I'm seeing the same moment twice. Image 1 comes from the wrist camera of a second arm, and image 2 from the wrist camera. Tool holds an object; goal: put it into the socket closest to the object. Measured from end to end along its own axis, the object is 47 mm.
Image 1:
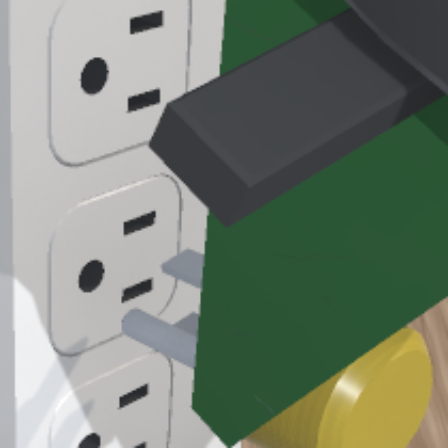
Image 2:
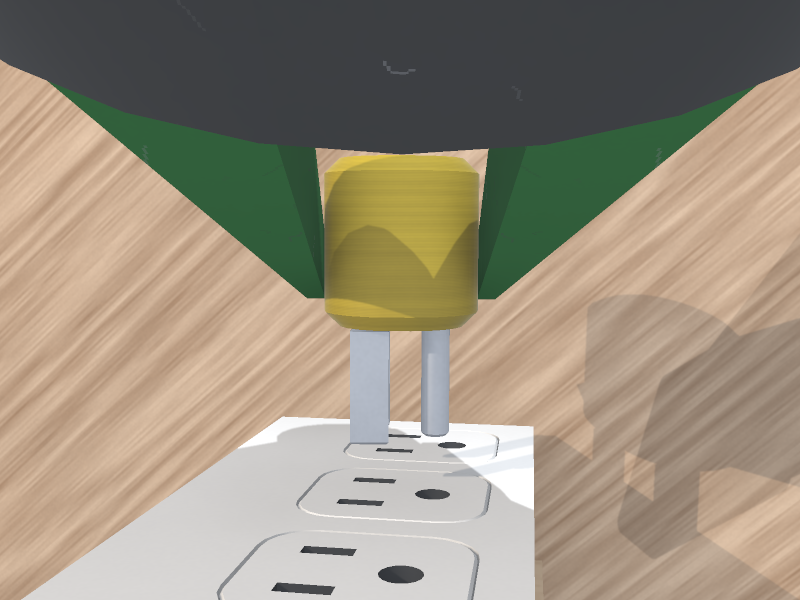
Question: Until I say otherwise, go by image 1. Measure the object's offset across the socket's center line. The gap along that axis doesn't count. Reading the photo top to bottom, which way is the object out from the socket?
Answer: Toward the bottom
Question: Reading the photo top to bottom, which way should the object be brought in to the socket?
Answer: Toward the top
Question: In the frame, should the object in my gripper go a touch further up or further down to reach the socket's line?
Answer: up
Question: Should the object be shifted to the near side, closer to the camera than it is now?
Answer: Yes
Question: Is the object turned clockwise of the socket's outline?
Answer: No.
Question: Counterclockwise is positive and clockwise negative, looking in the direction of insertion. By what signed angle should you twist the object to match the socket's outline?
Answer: -8.8°
